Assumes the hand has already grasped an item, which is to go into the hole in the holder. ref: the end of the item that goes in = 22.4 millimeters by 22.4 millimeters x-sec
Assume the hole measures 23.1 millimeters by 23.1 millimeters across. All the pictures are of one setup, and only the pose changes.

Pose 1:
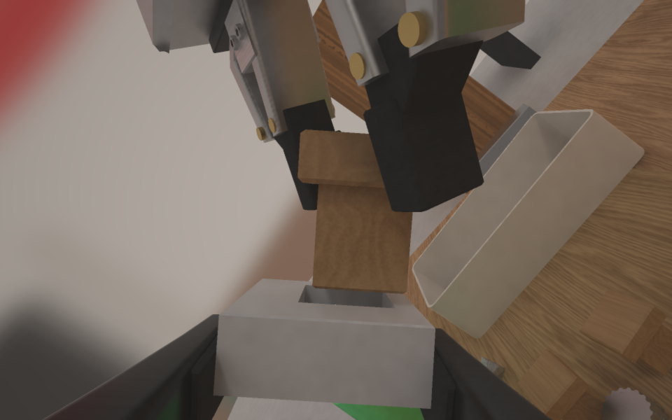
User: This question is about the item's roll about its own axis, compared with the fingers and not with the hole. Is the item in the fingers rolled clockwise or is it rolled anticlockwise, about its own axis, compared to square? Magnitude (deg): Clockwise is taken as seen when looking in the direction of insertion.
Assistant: Clockwise, 26 deg
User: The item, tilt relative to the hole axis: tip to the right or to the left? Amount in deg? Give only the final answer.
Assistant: 0 deg
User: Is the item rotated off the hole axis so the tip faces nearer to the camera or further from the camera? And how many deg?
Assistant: Further, 5 deg
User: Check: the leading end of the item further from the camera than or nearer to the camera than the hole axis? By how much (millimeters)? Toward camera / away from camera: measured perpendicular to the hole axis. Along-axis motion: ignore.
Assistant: 0 mm
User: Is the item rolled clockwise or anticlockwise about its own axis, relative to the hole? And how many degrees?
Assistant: 0 deg
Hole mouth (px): [345, 295]
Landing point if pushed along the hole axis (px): [355, 295]

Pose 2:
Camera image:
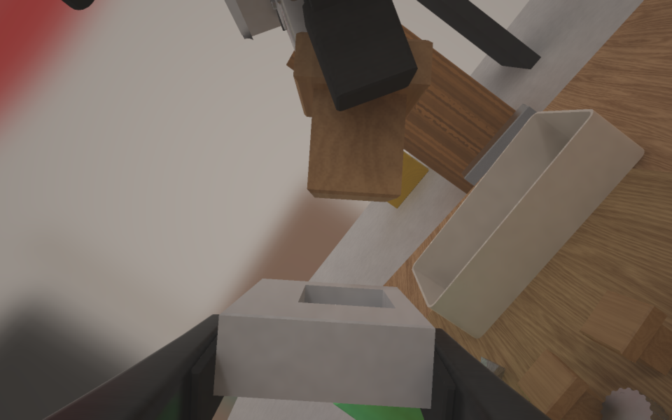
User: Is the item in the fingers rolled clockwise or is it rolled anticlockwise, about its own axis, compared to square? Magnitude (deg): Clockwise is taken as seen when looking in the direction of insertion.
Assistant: 0 deg
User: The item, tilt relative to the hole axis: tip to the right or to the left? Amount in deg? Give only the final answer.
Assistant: 0 deg
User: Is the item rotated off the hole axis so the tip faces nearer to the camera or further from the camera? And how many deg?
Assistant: 0 deg
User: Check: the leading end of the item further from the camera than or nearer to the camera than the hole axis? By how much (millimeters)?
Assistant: 0 mm
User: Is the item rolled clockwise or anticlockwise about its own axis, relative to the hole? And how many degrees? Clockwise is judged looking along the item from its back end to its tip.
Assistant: 0 deg
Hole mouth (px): [345, 295]
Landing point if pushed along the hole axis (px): [345, 295]

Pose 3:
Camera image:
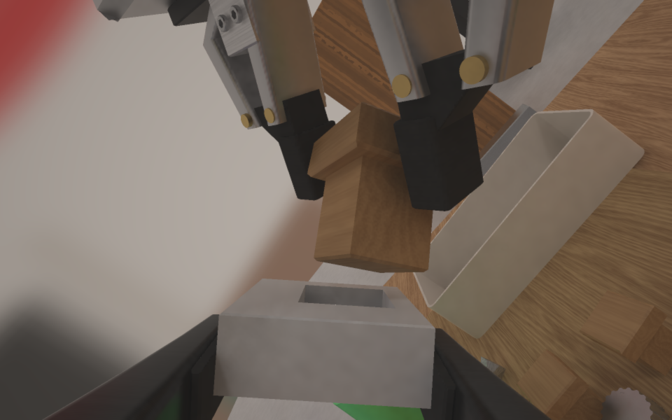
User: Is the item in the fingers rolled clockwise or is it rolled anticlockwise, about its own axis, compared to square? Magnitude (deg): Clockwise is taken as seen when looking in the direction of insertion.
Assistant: Clockwise, 19 deg
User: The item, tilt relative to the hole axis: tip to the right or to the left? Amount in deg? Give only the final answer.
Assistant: Left, 4 deg
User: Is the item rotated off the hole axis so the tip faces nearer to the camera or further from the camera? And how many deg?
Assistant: Nearer, 13 deg
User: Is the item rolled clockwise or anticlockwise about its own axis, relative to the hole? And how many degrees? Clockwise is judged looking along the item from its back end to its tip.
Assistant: Anticlockwise, 24 deg
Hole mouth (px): [345, 295]
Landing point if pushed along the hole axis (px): [365, 296]

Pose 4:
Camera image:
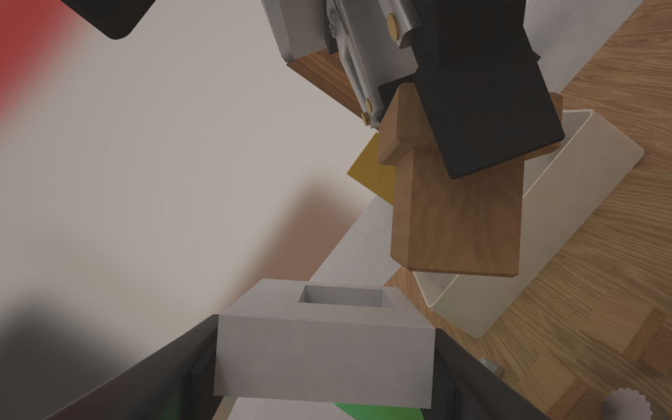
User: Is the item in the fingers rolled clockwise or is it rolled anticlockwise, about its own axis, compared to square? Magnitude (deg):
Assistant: 0 deg
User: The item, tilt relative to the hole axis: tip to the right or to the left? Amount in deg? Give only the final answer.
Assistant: 0 deg
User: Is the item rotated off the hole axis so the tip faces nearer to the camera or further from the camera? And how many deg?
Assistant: 0 deg
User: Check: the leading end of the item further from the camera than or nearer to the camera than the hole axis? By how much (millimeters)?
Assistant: Nearer, 10 mm
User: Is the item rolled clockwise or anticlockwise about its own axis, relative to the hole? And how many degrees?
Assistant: 0 deg
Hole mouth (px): [345, 295]
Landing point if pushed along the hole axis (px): [443, 313]

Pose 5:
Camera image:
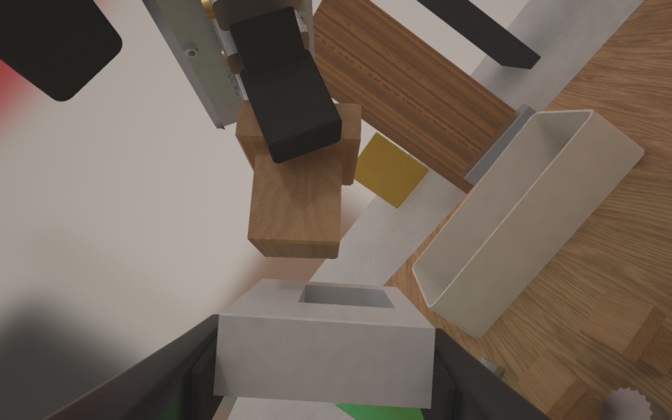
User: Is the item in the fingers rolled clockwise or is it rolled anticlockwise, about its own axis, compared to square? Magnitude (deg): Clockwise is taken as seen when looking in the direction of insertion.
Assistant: 0 deg
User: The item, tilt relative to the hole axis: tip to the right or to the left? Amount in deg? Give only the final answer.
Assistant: Right, 1 deg
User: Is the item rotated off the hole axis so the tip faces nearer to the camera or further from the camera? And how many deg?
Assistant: Nearer, 15 deg
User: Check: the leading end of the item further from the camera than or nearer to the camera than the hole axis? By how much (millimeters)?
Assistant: Further, 1 mm
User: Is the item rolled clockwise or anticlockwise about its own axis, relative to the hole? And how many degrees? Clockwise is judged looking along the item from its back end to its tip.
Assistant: 0 deg
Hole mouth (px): [345, 295]
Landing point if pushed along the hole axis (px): [294, 291]
